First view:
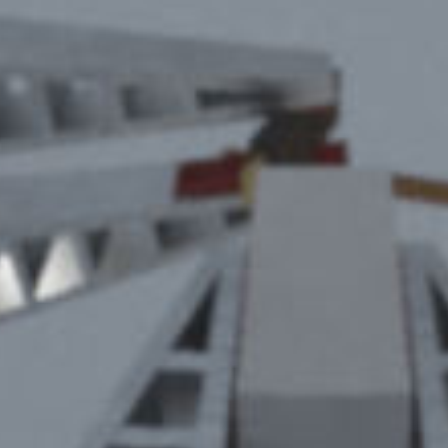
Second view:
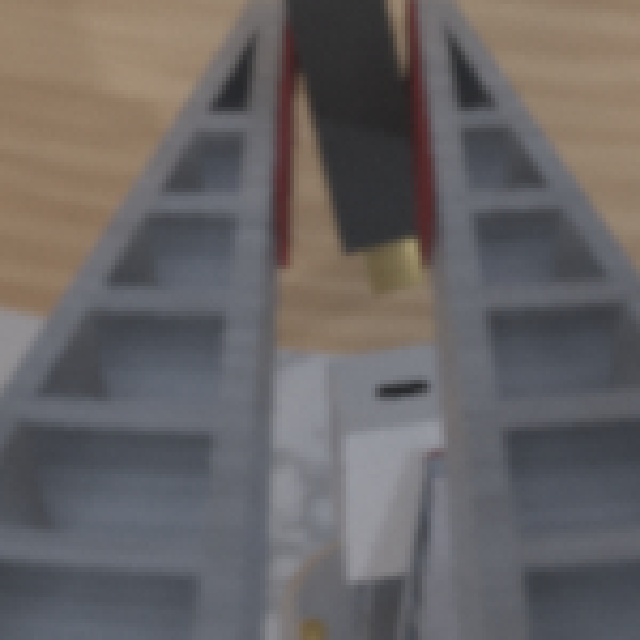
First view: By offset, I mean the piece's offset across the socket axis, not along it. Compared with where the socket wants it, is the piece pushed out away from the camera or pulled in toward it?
Pushed out

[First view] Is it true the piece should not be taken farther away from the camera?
Yes

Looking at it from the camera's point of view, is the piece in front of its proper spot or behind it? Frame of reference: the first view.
behind

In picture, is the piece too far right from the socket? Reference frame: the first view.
No

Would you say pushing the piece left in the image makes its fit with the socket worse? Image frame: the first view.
Yes

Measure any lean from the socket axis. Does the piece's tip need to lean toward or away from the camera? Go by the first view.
It needs to lean away from the camera.

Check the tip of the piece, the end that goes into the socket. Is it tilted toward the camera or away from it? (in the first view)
Toward the camera

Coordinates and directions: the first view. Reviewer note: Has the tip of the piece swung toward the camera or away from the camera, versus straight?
The tip has swung 7° toward the camera.

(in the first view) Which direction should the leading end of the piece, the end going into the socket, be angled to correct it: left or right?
right

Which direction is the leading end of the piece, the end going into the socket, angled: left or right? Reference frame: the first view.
left
